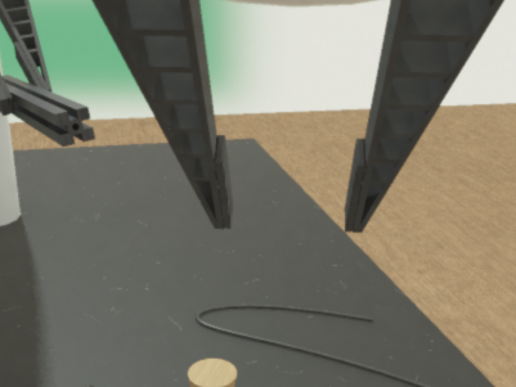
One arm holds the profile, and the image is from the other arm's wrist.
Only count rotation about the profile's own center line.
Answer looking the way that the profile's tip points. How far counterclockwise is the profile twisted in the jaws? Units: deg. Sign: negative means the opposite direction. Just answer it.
0.4
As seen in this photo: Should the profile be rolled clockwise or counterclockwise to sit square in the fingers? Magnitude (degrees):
0.4° counterclockwise
